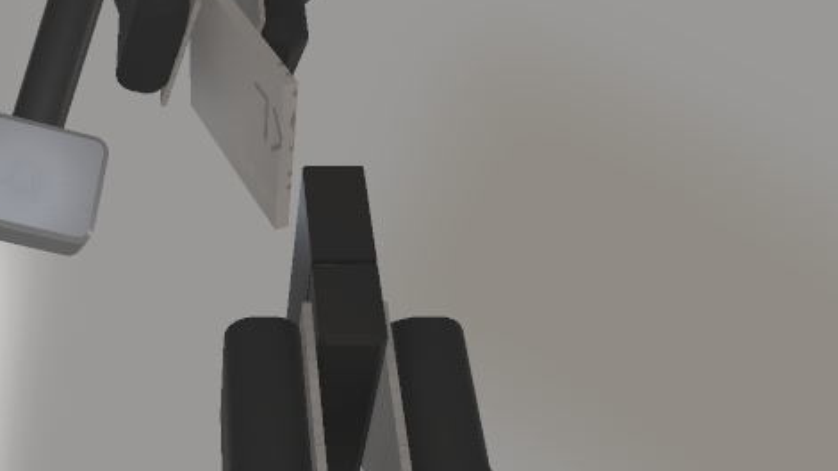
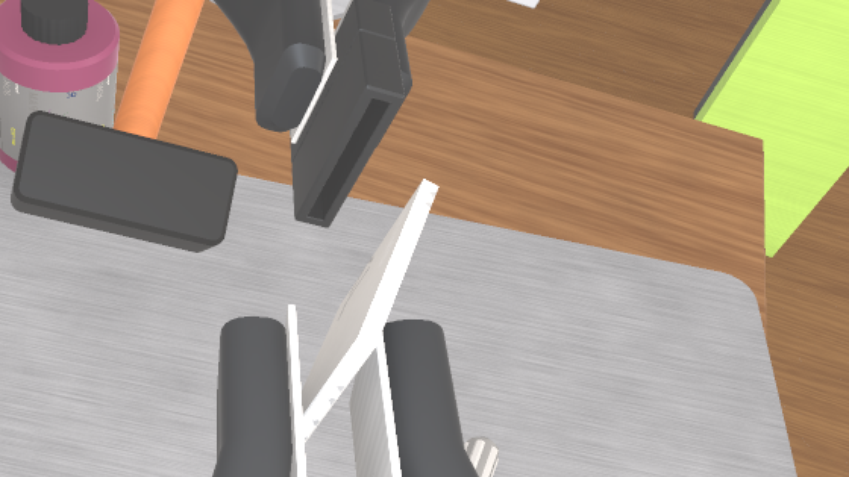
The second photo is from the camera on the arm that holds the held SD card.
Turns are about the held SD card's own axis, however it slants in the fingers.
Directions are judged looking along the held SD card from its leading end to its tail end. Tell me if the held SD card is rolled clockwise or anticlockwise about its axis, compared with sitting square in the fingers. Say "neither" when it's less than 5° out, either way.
anticlockwise

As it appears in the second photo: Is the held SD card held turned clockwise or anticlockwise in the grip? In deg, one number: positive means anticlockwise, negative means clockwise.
-19

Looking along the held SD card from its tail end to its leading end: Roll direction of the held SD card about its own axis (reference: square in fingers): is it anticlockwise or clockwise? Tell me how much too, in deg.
clockwise, 19°
